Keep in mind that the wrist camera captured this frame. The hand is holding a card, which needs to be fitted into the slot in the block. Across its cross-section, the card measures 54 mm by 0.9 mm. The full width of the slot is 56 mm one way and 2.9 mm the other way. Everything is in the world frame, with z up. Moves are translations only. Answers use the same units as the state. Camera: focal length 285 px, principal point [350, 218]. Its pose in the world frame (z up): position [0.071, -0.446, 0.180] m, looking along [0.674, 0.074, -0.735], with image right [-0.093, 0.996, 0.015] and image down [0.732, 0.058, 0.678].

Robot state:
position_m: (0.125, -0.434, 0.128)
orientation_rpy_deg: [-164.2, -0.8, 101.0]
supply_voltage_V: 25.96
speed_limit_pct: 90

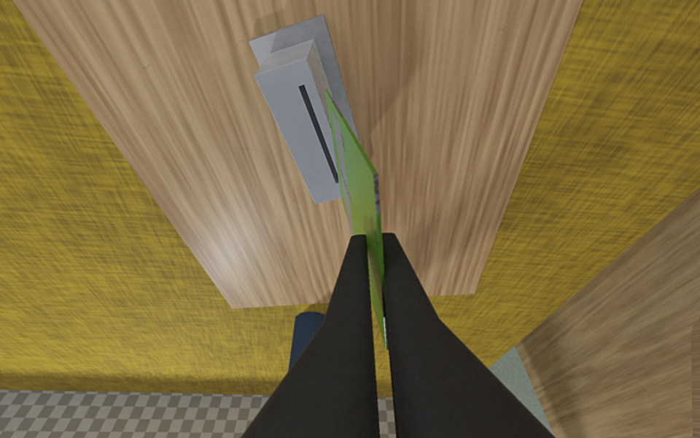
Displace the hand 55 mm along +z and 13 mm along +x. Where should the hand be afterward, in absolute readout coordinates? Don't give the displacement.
(0.138, -0.434, 0.183)
